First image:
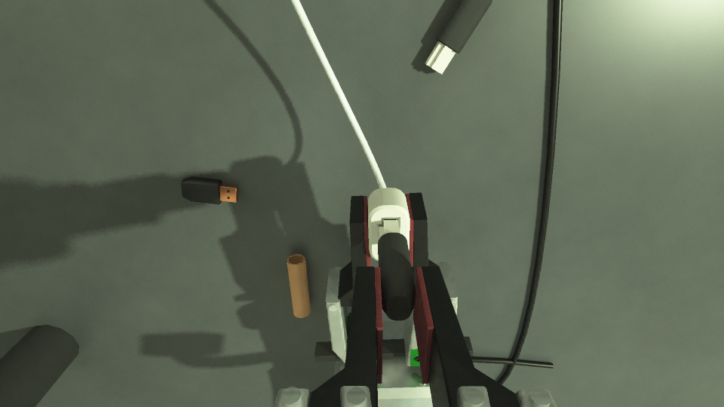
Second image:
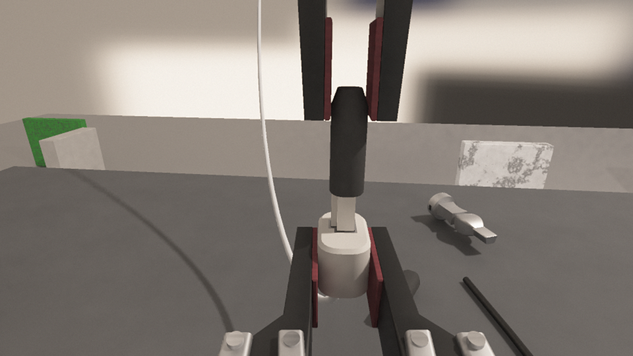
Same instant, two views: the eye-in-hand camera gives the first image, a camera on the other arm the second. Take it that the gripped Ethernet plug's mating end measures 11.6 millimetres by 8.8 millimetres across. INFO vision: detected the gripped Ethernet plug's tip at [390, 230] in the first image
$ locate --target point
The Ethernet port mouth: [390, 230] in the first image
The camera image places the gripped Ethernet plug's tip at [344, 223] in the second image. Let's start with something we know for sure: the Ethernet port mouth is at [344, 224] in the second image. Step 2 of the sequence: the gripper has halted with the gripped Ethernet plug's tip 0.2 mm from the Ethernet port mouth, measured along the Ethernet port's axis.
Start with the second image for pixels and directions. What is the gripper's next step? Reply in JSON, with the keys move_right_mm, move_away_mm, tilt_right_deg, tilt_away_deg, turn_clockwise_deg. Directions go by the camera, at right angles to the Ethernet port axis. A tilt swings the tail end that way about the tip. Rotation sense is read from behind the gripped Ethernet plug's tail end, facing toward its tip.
{"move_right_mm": 0.1, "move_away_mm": 0.1, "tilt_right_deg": 0, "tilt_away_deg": 0, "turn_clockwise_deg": 0}
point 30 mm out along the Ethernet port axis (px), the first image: [394, 268]
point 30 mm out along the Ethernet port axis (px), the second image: [347, 151]
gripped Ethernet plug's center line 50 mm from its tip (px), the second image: [349, 95]
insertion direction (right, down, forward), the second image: [0.00, 0.93, 0.36]
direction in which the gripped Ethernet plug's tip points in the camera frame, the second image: [0.00, 0.93, 0.36]
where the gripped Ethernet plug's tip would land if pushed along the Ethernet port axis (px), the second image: [344, 224]
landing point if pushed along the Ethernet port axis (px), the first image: [390, 230]
